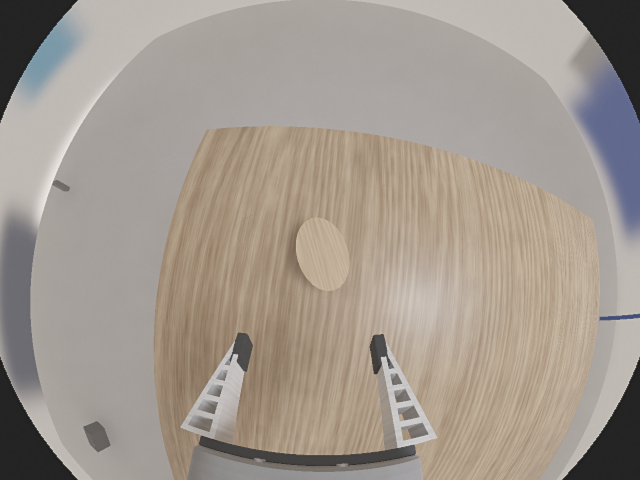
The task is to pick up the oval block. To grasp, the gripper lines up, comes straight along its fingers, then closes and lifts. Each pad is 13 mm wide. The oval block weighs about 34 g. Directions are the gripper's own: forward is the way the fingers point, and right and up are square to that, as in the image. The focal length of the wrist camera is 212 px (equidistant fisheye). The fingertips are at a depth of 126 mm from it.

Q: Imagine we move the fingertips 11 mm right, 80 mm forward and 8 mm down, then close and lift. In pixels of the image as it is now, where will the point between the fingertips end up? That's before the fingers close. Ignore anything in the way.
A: (325, 273)

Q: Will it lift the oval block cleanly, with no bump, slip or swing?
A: No

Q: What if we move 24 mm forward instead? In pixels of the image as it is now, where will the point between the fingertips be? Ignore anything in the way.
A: (311, 314)

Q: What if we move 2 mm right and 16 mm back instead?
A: (312, 364)

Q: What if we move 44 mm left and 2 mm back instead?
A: (245, 340)

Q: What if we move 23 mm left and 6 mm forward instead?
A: (276, 334)

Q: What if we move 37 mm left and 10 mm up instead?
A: (250, 331)

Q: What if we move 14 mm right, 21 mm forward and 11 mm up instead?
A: (330, 308)

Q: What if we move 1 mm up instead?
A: (309, 341)

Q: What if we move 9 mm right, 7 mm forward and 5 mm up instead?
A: (323, 329)
